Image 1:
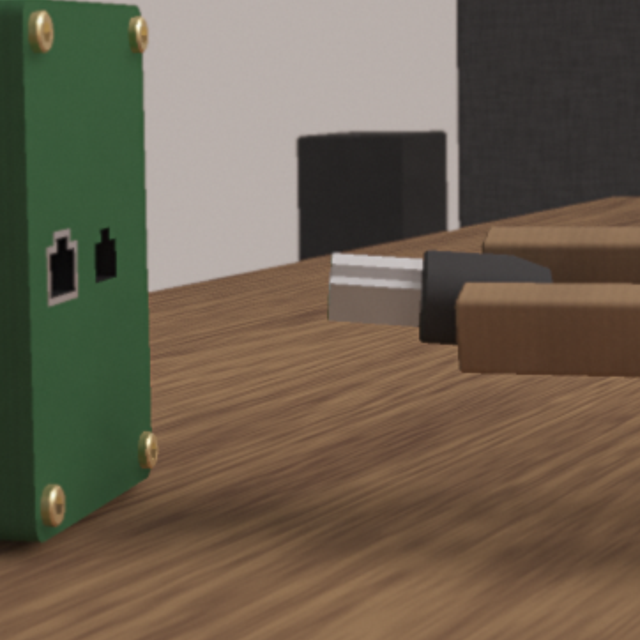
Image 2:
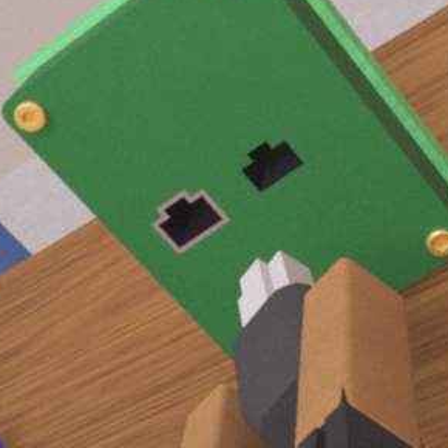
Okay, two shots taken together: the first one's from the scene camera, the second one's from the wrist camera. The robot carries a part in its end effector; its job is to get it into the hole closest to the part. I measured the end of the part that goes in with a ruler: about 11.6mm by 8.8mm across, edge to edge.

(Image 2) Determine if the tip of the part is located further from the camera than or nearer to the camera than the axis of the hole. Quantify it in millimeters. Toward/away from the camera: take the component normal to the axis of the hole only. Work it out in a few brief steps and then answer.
Image 2: tip at (273, 283), hole at (272, 166)
Image 1: tip at (329, 289), hole at (105, 260)
Let g be the gap along the axis, d the offset away from image 2's camera, and s the offset to the right in image 2
s ≈ 3.3 mm
In image 2 it looks 20.1 mm out along the axis: 0.44 g + 0.9 d - 0.02 s = 20.1
In image 1 it looks 37.1 mm out along the axis: 0.95 g - 0.2 d + 0.24 s = 37.1
Solving: g = 38.9 mm, d = 3.4 mm
=> 3.4 mm further

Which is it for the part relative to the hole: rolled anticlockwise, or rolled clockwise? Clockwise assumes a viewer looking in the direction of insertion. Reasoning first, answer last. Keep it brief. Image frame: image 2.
Across its tip, its midline runs from (253, 308) to (294, 258)
Matched to the hole, that would run from (247, 304) to (299, 263)
So it's rolled about 14° anticlockwise
=> Anticlockwise

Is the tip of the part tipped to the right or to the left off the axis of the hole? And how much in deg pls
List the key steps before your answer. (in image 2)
Tip at (273, 283)
20 mm back along its center line: (290, 349)
If it were straight, that would be at (264, 356)
The difference has a component of 24.2 px to the right
At about 6.5 px/mm, that's 24.2 / 6.5 = 3.7 mm
Its back end leans asin(3.7 / 20) = 11° that way, so its tip points to the left
=> 11° left

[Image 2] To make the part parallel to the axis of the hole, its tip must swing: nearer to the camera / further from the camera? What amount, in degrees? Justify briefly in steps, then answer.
Tip at (273, 283)
20 mm back along its center line: (290, 349)
If it were straight, that would be at (264, 356)
The difference has a component of 8.2 px nearer to the camera
At about 5.41 px/mm, that's 8.2 / 5.41 = 1.5 mm
Its back end leans asin(1.5 / 20) = 4° that way, so its tip points further from the camera
=> 4° nearer

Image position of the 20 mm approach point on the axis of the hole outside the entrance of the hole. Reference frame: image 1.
(218, 261)

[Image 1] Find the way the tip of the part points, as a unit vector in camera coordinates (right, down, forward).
[-0.98, -0.06, 0.19]

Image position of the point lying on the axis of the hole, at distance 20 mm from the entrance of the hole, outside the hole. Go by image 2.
(265, 212)

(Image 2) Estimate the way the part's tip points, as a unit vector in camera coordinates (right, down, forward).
[-0.23, -0.29, 0.93]

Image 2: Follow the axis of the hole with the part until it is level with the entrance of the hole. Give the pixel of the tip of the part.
(286, 182)

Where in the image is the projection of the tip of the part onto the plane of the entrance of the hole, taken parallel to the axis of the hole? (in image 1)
(106, 287)

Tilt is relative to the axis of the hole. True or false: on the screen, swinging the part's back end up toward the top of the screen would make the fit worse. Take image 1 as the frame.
False

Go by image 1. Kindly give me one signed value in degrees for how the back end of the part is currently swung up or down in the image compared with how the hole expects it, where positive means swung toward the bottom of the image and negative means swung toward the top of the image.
+3°
